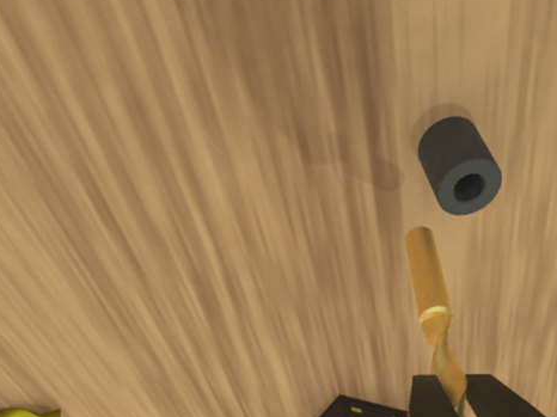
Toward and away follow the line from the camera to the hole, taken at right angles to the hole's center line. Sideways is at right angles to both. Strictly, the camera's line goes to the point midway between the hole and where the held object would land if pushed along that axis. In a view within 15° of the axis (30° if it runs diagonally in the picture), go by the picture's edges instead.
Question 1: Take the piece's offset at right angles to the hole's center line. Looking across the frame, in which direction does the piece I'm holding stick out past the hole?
To the left.

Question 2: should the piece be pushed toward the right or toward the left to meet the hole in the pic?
toward the right

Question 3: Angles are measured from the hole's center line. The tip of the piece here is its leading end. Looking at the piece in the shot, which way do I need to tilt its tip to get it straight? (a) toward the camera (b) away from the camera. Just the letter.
a

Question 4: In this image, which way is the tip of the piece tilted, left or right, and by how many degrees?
Right, 6 degrees

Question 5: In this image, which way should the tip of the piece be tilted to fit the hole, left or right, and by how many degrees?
Left, 6 degrees

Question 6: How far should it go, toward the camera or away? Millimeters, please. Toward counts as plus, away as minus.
+7.0 mm
